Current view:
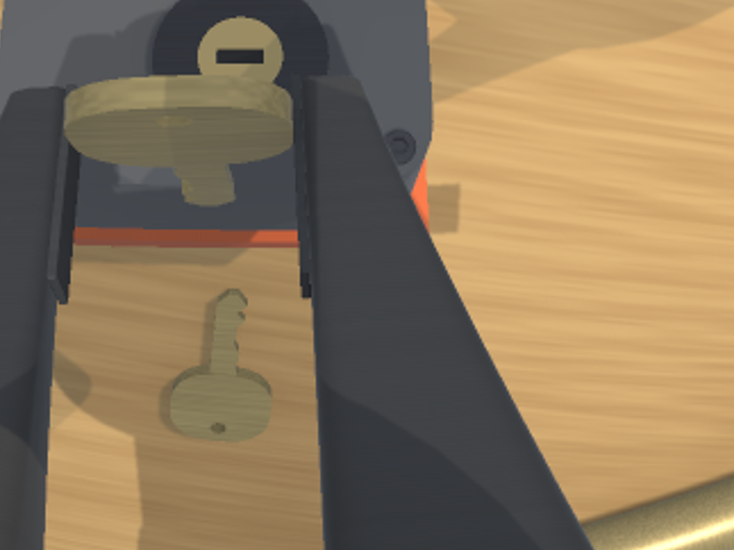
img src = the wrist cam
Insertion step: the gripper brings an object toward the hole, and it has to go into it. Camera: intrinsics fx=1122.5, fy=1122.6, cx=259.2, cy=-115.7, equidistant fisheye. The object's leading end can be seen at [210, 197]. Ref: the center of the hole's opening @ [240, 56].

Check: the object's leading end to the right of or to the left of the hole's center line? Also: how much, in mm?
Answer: 7.5 mm left
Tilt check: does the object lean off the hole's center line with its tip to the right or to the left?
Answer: Right
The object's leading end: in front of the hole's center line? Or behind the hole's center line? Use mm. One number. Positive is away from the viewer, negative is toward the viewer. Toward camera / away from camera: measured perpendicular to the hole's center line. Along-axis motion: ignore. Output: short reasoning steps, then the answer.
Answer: Tip at [210, 197], hole at [240, 56]
Gap along the axis ≈ 6.3 mm
Pushed straight in, it lands at [213, 209]
Its miss has a component of 147.2 px toward the viewer
Scale that way ≈ 6.31 px/mm
Offset = 147.2 / 6.31 = 23.3 mm
=> -23.3
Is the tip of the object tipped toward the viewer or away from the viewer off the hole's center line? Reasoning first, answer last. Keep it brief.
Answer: If it were straight, the object would be seen about 16° from end-on
It's seen about 13° from end-on
Its back end leans 16 - 13 = 3° toward the viewer, so its tip points away from the viewer
=> Away
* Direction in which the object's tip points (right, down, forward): [0.05, 0.47, 0.88]
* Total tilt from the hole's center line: 3°
